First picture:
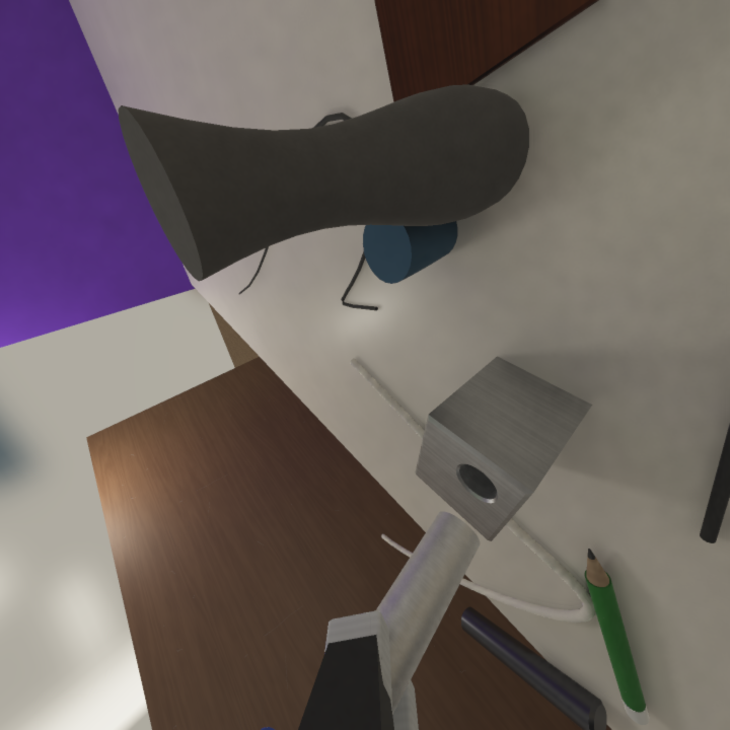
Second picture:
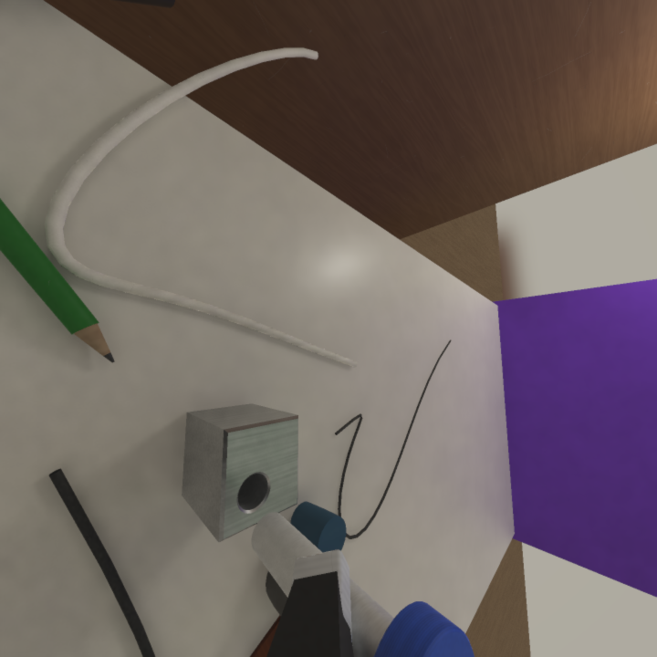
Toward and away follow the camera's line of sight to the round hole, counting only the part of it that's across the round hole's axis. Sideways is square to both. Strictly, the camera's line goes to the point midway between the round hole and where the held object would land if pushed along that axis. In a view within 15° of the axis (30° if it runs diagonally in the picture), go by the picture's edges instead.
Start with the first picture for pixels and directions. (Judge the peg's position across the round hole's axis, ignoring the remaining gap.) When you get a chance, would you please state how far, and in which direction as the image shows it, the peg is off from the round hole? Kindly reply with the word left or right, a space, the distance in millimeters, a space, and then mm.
right 4.2 mm

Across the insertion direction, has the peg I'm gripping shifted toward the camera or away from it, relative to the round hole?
It has shifted toward the camera.

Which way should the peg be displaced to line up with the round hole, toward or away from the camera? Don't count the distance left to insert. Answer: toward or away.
away

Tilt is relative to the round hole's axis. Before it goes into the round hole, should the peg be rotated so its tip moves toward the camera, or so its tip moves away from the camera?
It should be rotated so its tip moves away from the camera.

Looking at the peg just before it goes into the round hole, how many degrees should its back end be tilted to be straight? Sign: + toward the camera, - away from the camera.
+2°

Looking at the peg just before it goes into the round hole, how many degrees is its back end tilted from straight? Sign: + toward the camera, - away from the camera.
-2°

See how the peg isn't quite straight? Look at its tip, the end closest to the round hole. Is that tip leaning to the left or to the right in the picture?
Left

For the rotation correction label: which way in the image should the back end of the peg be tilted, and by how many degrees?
Left, 7°

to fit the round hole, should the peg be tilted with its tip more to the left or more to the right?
right
